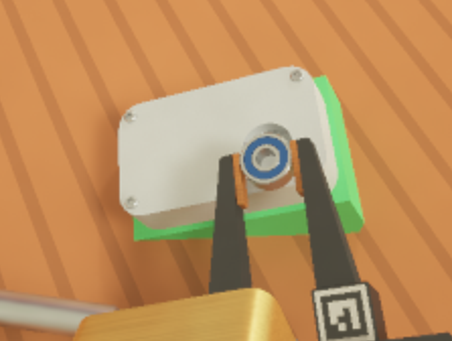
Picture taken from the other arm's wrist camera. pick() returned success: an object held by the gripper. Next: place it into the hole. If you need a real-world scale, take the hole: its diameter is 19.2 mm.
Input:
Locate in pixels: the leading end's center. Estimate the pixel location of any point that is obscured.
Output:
[270, 165]
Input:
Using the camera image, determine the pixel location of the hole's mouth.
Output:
[267, 147]
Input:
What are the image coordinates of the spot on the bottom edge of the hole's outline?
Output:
[269, 171]
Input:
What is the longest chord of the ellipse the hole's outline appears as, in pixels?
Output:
53
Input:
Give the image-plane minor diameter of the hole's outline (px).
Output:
47
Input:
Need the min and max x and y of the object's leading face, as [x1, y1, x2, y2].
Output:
[244, 140, 296, 190]
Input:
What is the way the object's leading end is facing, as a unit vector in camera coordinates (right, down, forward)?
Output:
[0.38, 0.54, 0.75]
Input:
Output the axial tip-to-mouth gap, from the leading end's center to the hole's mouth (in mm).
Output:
9.8
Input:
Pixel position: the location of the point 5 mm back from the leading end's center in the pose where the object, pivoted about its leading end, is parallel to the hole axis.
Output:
[266, 159]
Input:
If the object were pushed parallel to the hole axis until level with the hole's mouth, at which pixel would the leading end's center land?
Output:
[278, 175]
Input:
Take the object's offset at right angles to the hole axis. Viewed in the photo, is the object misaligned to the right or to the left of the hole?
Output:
Right
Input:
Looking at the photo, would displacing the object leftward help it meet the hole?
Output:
Yes
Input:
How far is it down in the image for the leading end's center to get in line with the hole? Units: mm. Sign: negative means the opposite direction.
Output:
-11.5
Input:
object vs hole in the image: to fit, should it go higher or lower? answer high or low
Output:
high
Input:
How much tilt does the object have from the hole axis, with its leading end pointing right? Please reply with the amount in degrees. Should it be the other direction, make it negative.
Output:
-2
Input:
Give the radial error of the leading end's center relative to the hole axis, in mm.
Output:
11.9
